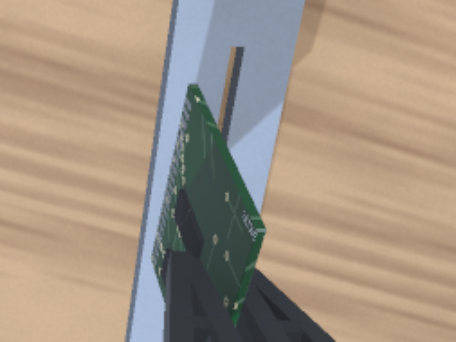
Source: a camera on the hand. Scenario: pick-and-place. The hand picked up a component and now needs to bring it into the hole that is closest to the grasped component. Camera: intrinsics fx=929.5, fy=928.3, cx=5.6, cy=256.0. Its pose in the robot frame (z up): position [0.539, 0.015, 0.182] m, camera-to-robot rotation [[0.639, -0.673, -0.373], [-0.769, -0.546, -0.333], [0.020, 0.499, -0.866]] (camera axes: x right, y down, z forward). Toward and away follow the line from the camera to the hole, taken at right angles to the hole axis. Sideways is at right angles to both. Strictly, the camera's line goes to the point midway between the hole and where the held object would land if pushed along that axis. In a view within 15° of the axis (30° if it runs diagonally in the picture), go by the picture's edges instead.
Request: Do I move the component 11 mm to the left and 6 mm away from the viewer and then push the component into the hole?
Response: No. That move goes the wrong way. Swing the component's rear end 11° toward the viewer, pivoting on its leading end. Move the component 11 mm to the right and 6 mm away from the viewer. Then push it straight in.
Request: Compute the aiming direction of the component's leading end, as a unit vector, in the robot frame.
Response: [0.10, 0.17, -0.98]
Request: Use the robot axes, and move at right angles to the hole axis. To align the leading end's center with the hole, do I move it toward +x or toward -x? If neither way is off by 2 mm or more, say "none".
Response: +x
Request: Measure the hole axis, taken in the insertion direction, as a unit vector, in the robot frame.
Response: [0.00, 0.00, -1.00]
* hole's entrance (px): (219, 146)
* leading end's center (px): (172, 176)
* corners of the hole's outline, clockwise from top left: (231, 46), (244, 47), (209, 236), (197, 236)
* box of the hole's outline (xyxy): [197, 46, 244, 236]
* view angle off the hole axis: 27°
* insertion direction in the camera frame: [-0.02, -0.50, 0.87]
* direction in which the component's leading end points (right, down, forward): [-0.09, -0.65, 0.75]
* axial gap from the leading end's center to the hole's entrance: 15 mm
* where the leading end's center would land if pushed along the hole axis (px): (159, 146)
